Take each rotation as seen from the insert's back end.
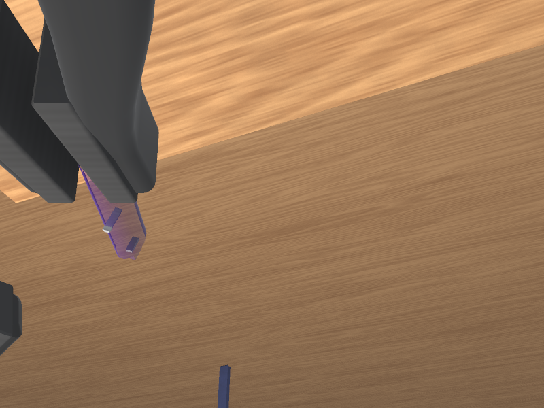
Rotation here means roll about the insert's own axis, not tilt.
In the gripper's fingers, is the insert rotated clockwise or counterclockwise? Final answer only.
clockwise
